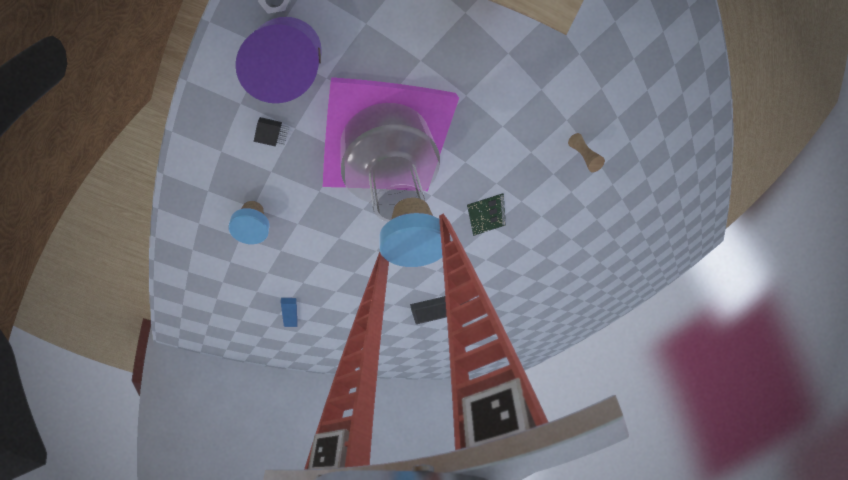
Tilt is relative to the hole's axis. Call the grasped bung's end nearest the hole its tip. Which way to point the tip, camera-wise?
Away from the camera.
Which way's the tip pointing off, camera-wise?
Toward the camera.
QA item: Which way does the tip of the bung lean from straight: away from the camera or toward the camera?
The tip leans 3° toward the camera.
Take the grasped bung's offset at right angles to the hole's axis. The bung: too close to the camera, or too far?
Too close
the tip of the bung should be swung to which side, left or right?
left
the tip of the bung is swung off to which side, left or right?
right
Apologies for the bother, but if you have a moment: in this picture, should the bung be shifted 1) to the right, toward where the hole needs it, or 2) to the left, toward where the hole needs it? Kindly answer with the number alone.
2
